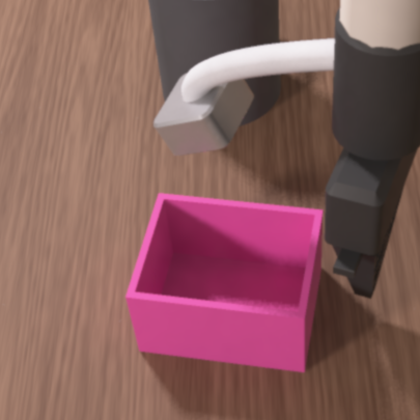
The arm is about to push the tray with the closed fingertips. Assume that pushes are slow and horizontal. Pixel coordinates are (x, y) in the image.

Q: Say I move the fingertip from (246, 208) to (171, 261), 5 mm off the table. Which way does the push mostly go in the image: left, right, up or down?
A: left

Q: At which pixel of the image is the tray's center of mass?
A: (230, 286)

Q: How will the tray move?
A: It slides, and turns counterclockwise by about 30° (seen from above).
